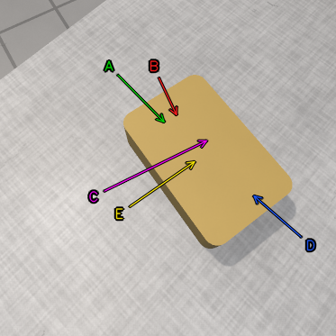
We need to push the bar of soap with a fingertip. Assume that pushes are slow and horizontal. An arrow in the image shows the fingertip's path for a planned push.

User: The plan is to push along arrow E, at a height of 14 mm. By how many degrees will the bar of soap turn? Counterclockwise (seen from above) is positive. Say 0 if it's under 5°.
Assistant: 0

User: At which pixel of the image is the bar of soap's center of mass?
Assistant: (202, 159)

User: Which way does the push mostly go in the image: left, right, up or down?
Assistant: right

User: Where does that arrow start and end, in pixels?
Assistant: From (129, 206) to (194, 161)
